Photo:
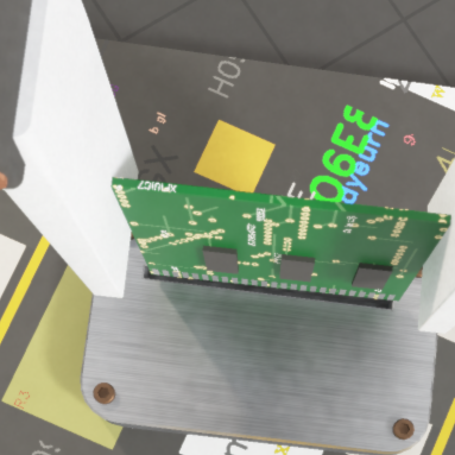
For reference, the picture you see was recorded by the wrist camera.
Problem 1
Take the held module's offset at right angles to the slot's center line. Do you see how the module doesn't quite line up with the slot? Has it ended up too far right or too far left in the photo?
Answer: It's ended up too far right.
